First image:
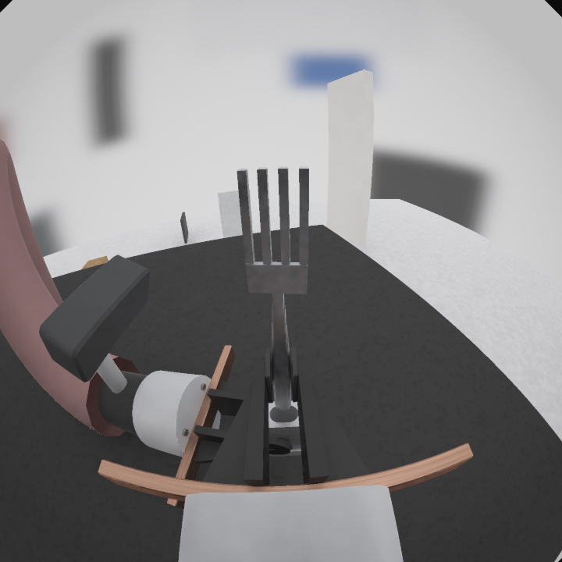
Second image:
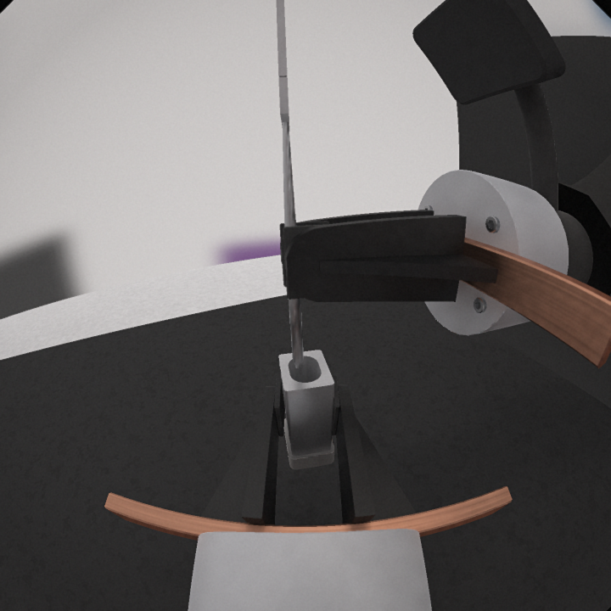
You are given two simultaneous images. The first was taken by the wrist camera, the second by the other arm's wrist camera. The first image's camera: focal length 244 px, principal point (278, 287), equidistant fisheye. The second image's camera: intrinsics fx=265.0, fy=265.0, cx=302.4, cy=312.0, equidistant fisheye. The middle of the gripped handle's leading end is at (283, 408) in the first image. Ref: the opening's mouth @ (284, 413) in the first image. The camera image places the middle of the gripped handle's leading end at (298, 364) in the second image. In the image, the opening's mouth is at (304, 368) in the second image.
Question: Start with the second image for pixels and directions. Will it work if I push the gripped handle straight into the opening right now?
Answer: No. Roll the gripped handle 7° counterclockwise, as seen from its back end. Then slide it straight in.

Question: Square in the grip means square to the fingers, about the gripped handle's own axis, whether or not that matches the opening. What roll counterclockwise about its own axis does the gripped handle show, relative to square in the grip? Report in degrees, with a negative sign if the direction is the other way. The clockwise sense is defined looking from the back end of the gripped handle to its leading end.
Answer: -7
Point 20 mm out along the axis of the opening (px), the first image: (283, 394)
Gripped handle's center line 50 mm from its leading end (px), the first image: (280, 343)
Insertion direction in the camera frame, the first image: [0.04, 0.85, 0.53]
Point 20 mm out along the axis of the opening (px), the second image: (301, 315)
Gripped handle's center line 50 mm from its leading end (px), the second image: (289, 206)
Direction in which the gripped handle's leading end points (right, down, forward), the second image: [0.04, 0.90, 0.42]
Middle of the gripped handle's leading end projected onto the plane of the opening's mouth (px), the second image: (298, 369)
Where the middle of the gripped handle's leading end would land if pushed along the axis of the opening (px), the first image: (283, 410)

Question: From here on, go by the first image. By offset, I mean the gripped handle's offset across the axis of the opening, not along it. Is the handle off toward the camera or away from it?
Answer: away
